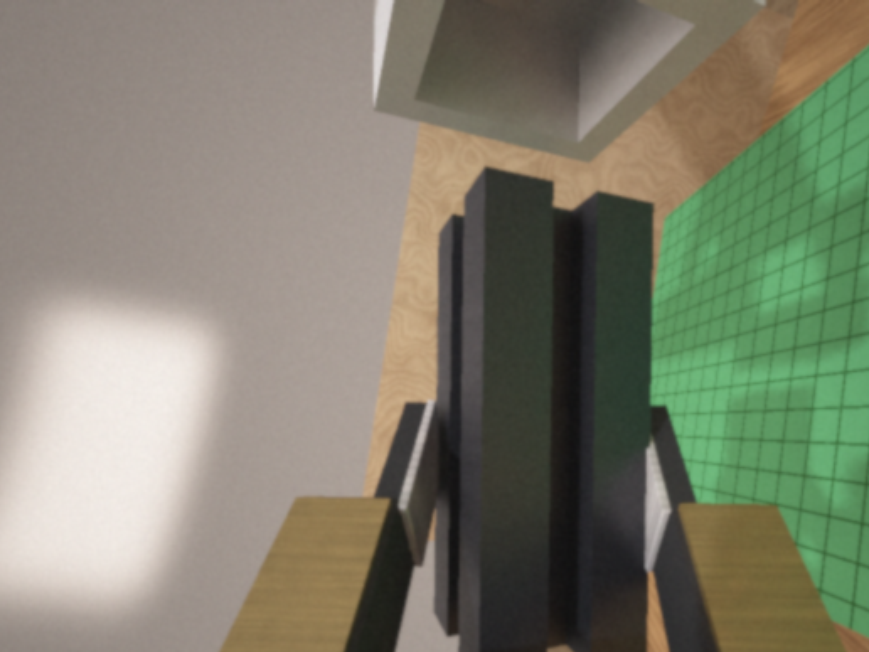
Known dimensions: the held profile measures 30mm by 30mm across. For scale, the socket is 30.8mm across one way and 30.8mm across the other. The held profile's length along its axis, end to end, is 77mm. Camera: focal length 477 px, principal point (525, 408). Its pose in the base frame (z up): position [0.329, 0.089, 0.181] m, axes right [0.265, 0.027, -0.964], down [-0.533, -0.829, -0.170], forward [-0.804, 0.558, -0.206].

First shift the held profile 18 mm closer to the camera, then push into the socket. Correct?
Yes. It's already straight, so go ahead.
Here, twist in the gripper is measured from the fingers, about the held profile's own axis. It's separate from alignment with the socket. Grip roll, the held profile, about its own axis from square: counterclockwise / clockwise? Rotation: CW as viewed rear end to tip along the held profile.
clockwise
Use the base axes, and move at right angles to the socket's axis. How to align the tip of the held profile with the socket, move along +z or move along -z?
+z
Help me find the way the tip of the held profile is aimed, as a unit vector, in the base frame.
[0.54, 0.83, 0.16]
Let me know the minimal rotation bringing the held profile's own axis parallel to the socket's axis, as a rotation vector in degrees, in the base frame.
[0, 0, 0]
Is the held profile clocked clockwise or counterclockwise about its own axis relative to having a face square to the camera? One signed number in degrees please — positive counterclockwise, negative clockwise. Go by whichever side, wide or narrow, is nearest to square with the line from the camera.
-24
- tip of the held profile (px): (536, 219)
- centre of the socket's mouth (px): (538, 66)
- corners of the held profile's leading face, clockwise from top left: (485, 165), (653, 202), (569, 253), (438, 233)
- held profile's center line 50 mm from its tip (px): (533, 488)
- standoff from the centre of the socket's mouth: 15 mm
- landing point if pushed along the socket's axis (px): (537, 136)
